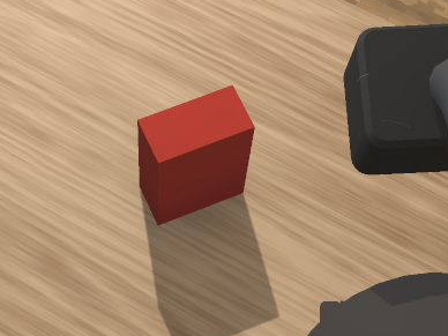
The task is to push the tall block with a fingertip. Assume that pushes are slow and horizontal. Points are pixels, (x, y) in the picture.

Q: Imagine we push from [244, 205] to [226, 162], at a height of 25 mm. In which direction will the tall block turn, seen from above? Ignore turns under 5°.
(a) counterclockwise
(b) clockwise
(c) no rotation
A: a
